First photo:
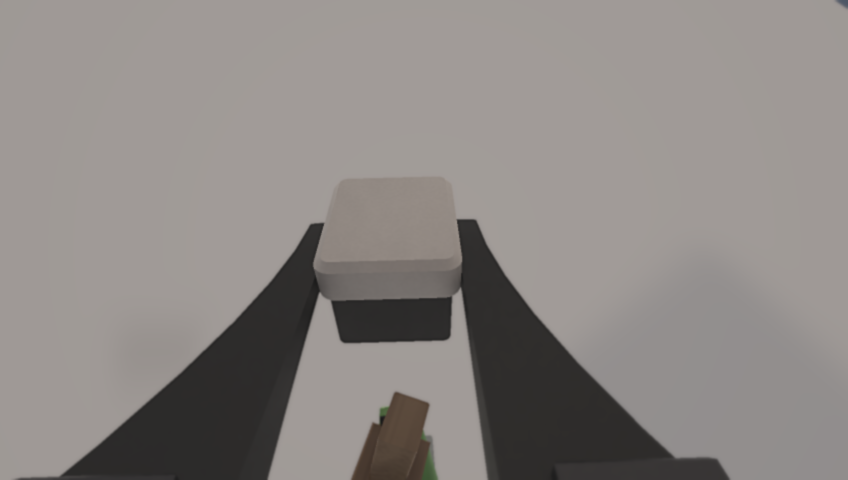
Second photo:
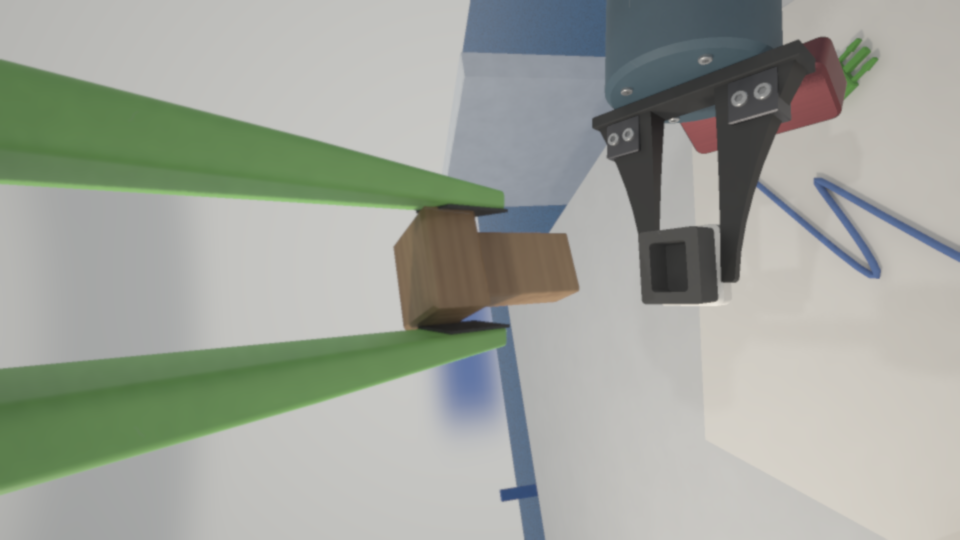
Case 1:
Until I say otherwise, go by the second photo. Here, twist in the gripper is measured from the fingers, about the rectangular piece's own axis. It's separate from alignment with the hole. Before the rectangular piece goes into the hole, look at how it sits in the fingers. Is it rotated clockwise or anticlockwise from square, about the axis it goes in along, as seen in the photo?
It's rotated anticlockwise from square.
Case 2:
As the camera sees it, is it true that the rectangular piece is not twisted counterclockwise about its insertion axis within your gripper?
No
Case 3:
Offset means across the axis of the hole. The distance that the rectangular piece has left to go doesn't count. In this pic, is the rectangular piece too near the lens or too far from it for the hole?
Too far
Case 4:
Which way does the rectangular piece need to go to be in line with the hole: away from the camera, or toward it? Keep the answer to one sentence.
It needs to go toward the camera.
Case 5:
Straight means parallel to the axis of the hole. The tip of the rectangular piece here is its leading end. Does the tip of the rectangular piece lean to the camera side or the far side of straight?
It leans to the camera side, by 11°.
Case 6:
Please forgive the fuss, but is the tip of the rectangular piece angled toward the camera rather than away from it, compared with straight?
Yes
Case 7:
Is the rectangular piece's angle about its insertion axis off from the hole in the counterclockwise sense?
Yes.
